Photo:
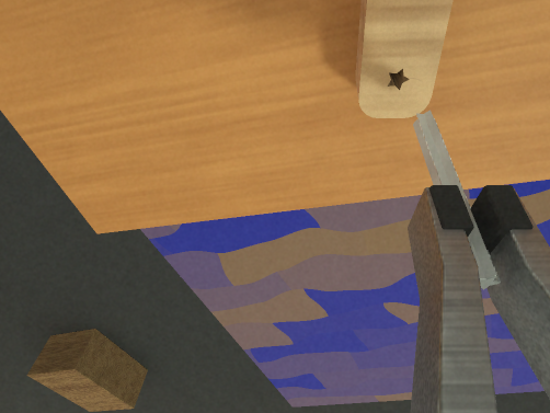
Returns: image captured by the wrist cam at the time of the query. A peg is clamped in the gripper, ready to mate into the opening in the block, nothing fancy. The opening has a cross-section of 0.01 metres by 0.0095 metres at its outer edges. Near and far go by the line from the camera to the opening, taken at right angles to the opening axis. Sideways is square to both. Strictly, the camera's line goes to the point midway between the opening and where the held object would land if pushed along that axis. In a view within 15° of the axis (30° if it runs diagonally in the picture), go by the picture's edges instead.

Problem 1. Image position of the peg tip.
[423, 118]
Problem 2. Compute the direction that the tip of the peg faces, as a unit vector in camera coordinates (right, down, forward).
[0.00, -0.79, 0.61]
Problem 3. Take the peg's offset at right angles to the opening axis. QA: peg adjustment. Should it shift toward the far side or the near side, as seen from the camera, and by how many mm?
Near side, 13.0 mm
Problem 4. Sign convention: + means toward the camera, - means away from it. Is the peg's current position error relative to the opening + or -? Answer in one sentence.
The error is -.
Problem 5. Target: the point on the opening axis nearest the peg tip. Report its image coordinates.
[403, 97]
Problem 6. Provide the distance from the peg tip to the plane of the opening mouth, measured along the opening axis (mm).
18.5 mm
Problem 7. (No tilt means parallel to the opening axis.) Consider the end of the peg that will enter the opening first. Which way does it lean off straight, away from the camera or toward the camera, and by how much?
Toward the camera, 11°
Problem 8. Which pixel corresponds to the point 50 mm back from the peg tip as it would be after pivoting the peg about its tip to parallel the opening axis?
[452, 189]
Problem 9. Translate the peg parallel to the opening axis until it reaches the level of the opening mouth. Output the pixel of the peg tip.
[415, 99]
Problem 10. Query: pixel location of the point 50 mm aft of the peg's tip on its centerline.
[456, 207]
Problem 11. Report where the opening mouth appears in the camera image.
[397, 79]
